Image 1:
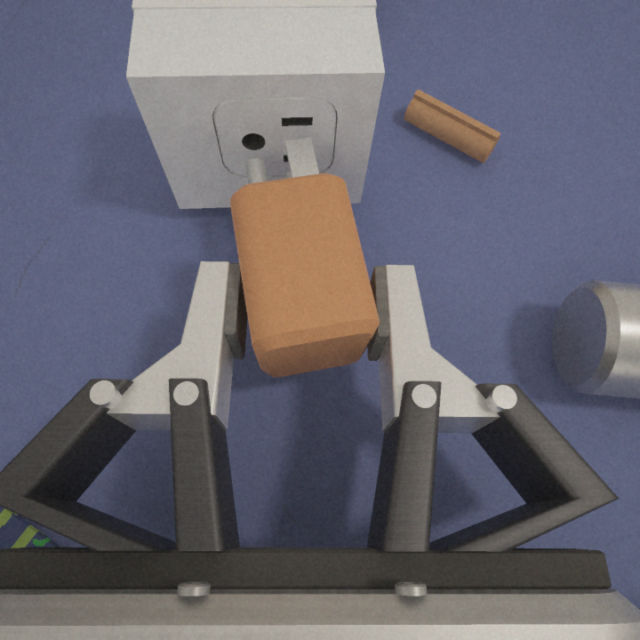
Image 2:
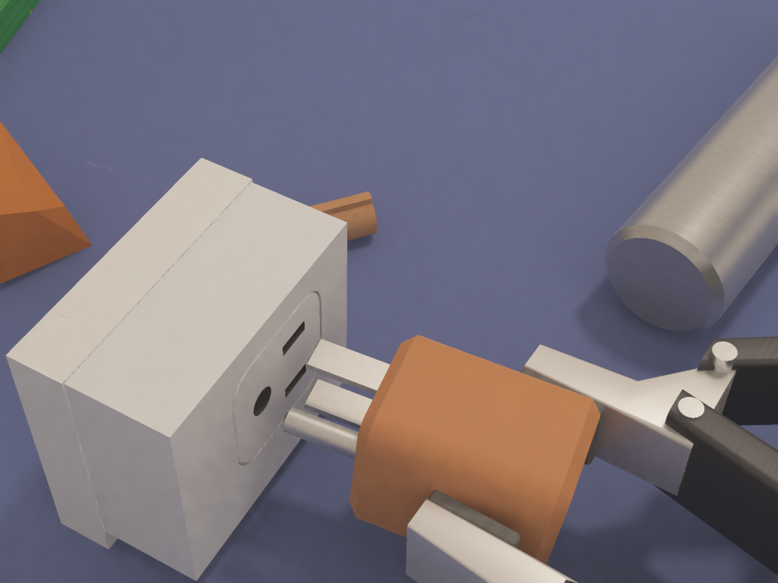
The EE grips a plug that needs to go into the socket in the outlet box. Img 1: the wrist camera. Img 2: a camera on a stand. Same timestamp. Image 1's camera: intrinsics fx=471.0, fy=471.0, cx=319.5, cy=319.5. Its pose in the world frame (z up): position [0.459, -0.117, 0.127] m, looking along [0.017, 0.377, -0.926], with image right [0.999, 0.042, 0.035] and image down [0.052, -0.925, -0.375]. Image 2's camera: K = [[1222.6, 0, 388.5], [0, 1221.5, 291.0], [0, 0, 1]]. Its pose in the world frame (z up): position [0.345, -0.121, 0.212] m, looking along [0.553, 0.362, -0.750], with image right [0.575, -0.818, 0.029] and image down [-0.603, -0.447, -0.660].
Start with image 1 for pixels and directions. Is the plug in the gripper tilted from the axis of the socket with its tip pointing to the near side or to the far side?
near side
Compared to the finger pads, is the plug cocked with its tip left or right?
left
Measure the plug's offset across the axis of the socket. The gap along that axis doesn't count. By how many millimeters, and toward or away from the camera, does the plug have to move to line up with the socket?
1.8 mm toward the camera.
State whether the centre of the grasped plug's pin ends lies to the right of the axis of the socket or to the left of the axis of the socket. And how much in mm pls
0.0 mm
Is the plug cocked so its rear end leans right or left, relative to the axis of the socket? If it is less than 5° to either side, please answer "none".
right
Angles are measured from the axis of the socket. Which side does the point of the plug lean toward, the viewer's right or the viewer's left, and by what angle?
The viewer's left, 8°
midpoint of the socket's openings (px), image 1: (277, 141)
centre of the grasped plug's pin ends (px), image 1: (277, 159)
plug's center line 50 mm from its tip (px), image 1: (315, 348)
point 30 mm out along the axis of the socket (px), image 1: (281, 244)
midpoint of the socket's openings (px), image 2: (279, 378)
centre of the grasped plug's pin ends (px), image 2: (299, 394)
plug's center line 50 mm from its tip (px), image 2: (558, 493)
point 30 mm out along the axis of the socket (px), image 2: (424, 447)
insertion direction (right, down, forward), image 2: [-0.87, -0.38, 0.30]
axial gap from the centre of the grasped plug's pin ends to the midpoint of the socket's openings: 4.1 mm
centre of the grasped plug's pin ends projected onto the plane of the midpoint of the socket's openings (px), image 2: (280, 384)
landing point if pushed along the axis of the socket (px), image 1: (277, 146)
